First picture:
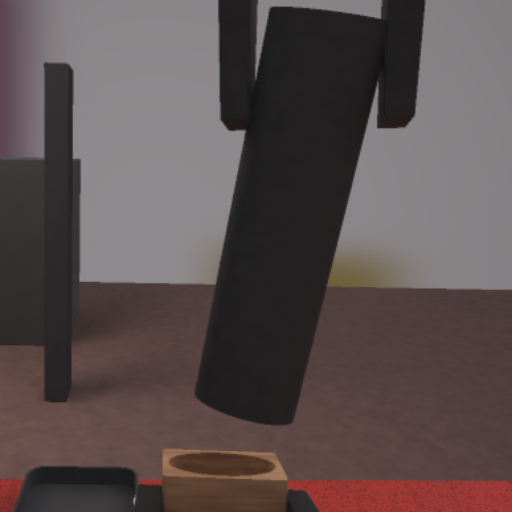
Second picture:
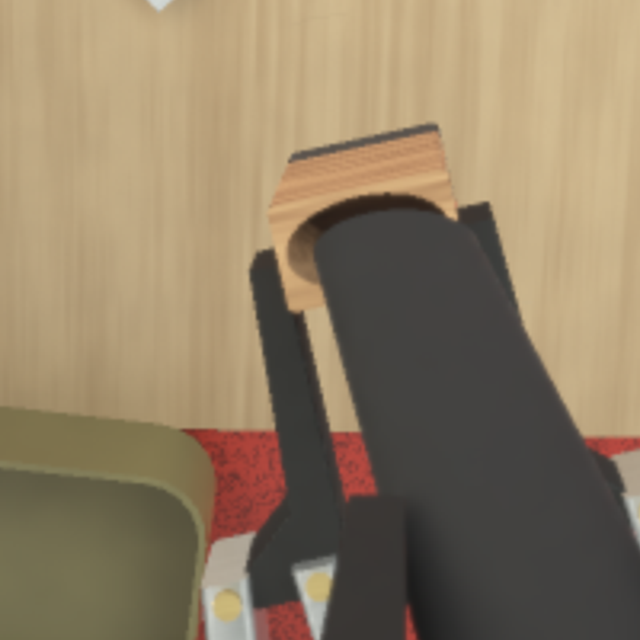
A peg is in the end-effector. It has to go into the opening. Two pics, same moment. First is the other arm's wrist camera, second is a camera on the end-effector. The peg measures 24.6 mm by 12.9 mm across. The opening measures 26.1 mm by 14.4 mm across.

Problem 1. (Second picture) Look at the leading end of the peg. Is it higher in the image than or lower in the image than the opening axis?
higher

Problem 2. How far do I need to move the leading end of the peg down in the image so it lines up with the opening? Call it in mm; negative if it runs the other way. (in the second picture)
+2.0

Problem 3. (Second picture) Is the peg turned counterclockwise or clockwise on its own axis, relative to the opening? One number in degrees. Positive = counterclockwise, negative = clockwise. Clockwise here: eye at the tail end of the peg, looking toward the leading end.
-14

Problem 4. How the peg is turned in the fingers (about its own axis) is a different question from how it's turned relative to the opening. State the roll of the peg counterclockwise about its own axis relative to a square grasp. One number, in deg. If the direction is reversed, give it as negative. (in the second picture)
-1
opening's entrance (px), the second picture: [367, 241]
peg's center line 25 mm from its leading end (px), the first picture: [264, 310]

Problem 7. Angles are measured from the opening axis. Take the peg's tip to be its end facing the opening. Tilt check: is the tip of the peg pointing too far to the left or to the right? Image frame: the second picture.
left

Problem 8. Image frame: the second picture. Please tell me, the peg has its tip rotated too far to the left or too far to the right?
Too far to the left.
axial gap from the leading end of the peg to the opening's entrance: 14.0 mm
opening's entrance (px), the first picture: [221, 463]

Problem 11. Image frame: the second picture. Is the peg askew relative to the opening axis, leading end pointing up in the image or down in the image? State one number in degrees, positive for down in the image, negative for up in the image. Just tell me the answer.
-12
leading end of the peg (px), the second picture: [396, 250]
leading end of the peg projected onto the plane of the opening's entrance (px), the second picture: [396, 228]
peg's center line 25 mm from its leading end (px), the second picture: [431, 337]
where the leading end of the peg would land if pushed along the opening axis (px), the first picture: [241, 462]
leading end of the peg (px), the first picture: [243, 405]
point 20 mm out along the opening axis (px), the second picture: [365, 275]

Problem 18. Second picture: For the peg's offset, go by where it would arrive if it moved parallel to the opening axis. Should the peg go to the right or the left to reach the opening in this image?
The left
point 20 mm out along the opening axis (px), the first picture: [224, 381]
